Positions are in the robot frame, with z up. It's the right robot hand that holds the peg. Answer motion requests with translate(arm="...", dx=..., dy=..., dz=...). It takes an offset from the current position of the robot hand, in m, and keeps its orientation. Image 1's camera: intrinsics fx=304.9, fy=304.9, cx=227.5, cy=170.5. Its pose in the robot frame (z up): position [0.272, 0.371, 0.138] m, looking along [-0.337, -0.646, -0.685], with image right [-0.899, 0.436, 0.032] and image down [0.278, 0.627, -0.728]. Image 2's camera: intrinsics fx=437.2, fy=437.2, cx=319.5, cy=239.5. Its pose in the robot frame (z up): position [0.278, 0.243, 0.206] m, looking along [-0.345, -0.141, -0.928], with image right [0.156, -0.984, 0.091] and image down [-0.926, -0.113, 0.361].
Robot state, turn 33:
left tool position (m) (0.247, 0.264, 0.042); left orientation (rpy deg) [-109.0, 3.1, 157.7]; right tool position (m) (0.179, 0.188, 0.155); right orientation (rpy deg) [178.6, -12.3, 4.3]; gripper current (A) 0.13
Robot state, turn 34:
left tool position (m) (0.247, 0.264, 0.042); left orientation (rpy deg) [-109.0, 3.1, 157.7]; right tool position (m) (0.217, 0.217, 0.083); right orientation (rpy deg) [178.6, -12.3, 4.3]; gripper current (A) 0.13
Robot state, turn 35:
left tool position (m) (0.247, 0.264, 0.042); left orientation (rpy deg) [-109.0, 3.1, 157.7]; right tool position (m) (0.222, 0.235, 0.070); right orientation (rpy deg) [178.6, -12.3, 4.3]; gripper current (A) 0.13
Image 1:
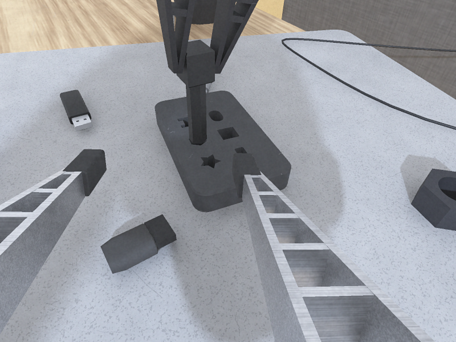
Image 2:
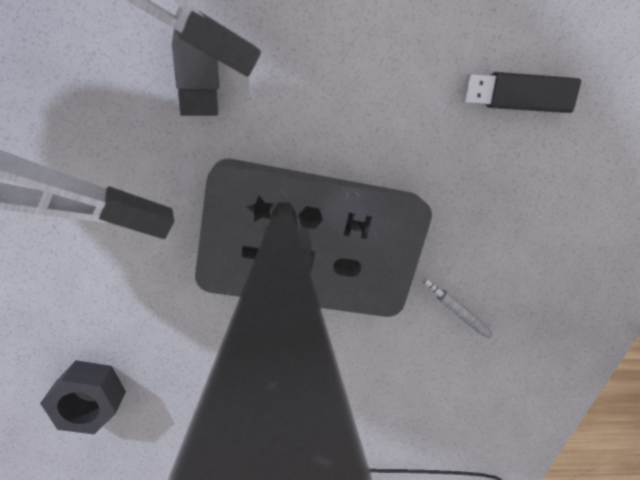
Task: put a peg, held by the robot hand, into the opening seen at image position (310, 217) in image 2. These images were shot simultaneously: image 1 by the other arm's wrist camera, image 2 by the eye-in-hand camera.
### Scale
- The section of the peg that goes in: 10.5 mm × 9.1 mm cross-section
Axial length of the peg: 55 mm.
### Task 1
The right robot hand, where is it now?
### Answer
(0.222, 0.235, 0.070)
